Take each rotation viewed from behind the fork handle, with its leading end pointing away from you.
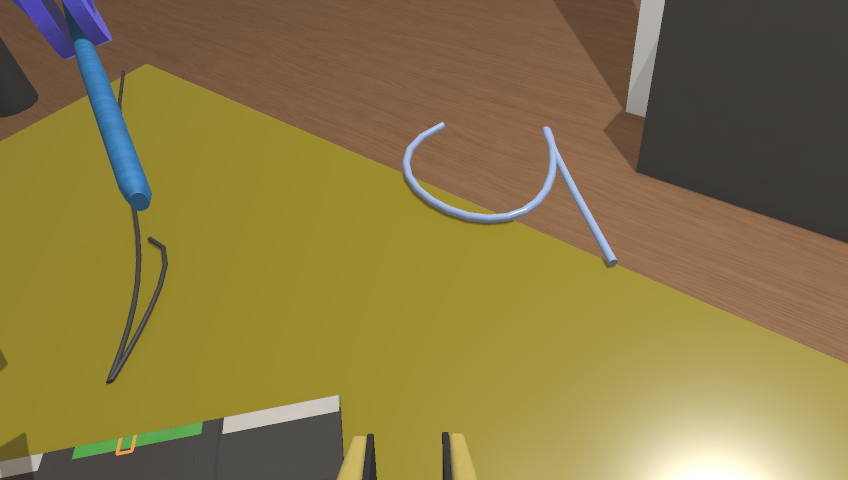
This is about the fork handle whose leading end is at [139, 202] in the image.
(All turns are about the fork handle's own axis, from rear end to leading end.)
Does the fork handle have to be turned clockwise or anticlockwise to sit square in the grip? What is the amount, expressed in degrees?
8.1° clockwise

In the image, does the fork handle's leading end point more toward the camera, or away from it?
toward

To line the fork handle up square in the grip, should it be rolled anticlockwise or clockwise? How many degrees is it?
8.1° clockwise
